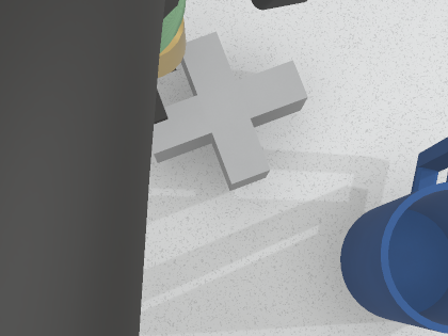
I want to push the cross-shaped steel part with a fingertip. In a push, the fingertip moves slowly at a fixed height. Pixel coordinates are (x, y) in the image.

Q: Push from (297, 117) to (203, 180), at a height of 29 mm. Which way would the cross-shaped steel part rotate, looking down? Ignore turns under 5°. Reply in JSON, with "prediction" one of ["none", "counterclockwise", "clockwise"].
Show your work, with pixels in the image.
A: In the image, it goes mostly left.
The center of mass is at (223, 113). Projected to the push's height, it's at (223, 108).
The push's line passes below the center of mass.
Pushing left, below the center of mass, turns it clockwise.
Answer: {"prediction": "clockwise"}
